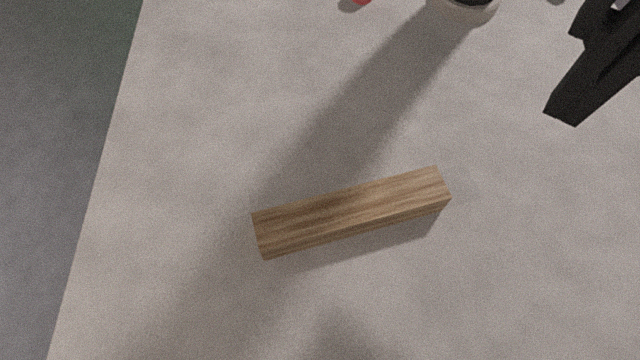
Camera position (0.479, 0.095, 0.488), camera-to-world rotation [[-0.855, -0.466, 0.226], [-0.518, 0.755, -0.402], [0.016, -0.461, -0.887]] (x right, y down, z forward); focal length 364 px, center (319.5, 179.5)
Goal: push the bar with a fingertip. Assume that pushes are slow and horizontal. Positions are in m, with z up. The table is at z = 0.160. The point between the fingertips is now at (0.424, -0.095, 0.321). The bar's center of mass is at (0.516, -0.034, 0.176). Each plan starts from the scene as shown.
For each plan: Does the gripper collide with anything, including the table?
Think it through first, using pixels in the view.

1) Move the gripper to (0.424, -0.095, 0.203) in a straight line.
Path of the gripper's tip: (563, 109) to (480, 194)
Height above the table: 0.161 m to 0.043 m
Nothing is in the way.
Answer: No

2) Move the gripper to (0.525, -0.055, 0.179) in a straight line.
Path of the gripper's tip: (563, 109) to (354, 188)
Height above the table: 0.161 m to 0.019 m
After 0.163 m, a finger hits the bar at (360, 191).
Answer: Yes

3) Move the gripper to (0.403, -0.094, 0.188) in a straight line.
Path of the gripper's tip: (563, 109) to (496, 214)
Height above the table: 0.161 m to 0.028 m
Nothing is in the way.
Answer: No
